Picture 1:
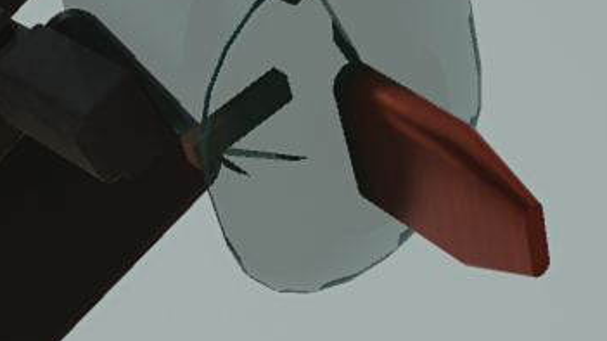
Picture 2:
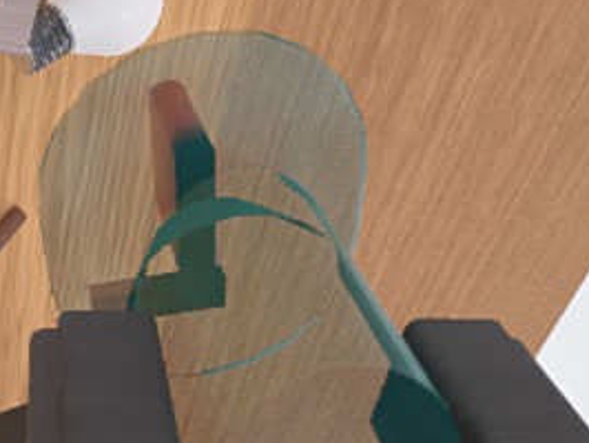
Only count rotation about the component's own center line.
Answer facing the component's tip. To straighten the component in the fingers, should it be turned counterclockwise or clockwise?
counterclockwise
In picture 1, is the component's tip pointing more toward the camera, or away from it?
toward
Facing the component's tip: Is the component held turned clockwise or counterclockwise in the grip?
clockwise
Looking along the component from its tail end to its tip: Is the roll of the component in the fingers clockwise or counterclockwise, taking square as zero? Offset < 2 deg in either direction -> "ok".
counterclockwise
